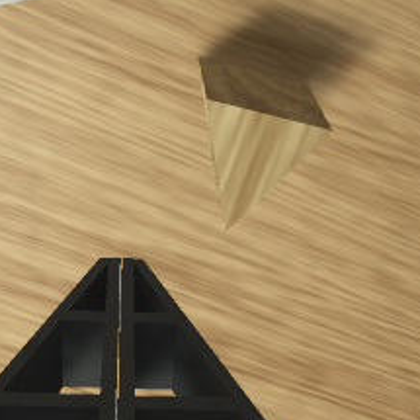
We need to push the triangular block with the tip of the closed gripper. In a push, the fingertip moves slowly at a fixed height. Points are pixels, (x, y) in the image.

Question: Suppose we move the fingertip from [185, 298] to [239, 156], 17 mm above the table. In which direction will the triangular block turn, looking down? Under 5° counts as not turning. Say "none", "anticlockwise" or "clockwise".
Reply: none
